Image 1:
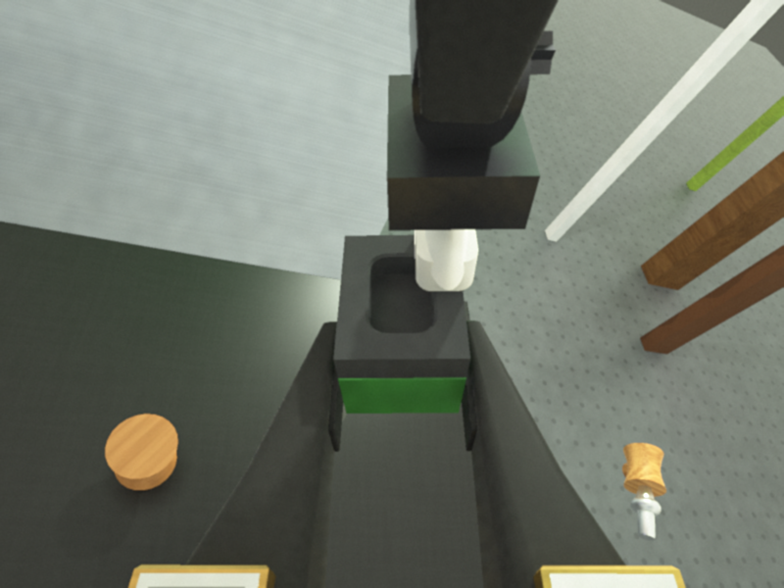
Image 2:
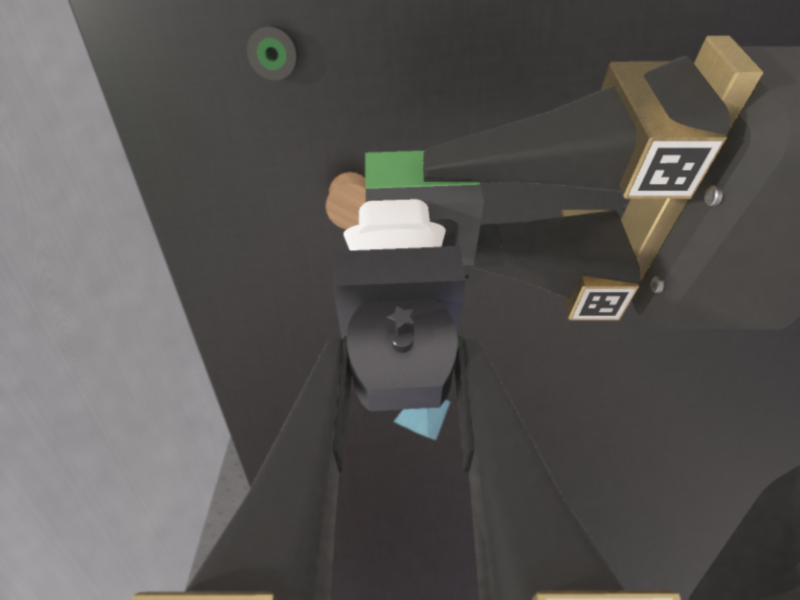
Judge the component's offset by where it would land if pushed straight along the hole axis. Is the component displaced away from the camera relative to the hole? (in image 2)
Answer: No
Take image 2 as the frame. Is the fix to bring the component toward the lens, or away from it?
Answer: Away from the lens, 9.2 mm.
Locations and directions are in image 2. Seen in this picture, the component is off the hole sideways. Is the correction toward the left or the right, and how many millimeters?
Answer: Toward the right, 7.5 mm
